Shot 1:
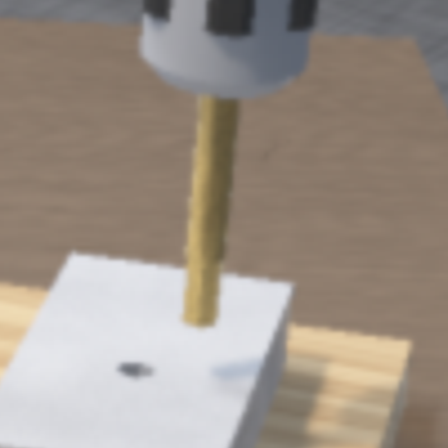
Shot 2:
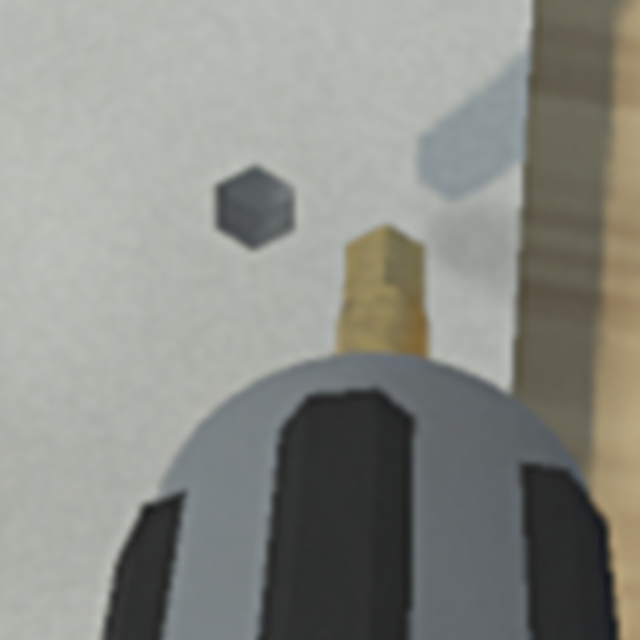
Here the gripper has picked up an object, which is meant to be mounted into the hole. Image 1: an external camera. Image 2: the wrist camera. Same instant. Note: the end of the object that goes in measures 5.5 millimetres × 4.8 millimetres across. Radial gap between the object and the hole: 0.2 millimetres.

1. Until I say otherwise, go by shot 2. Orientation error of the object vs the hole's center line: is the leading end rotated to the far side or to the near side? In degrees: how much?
0.0 deg
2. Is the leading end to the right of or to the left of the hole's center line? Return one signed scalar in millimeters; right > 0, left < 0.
8.3
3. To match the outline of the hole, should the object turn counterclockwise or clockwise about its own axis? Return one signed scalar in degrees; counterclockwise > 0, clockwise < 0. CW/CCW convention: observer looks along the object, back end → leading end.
-1.0
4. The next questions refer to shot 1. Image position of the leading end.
(199, 322)
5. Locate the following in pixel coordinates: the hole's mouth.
(136, 370)
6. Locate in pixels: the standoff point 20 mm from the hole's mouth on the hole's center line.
(148, 238)
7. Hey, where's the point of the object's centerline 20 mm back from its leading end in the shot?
(212, 189)
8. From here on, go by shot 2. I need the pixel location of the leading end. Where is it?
(385, 263)
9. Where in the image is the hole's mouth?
(254, 208)
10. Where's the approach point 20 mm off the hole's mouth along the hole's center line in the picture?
(237, 336)
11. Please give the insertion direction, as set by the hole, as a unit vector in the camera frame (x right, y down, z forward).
[0.04, -0.23, 0.97]
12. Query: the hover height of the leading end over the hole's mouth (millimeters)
8.5
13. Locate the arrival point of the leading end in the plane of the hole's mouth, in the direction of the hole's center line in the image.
(387, 211)
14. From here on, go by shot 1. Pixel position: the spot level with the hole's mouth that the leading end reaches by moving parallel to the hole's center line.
(194, 378)
